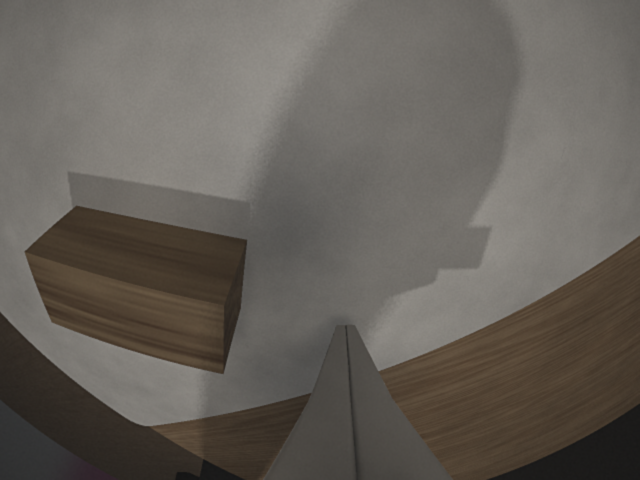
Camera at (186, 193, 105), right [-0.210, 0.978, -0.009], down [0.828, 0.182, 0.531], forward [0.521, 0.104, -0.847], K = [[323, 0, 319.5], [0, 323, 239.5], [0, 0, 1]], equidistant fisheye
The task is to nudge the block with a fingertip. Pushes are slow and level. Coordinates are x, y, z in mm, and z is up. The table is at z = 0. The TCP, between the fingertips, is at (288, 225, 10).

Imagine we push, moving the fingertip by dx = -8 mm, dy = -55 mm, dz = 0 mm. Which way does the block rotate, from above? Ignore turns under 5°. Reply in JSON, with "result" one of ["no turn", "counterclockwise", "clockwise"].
{"result": "no turn"}

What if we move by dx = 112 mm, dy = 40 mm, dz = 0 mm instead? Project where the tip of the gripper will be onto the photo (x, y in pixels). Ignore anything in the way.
(356, 436)
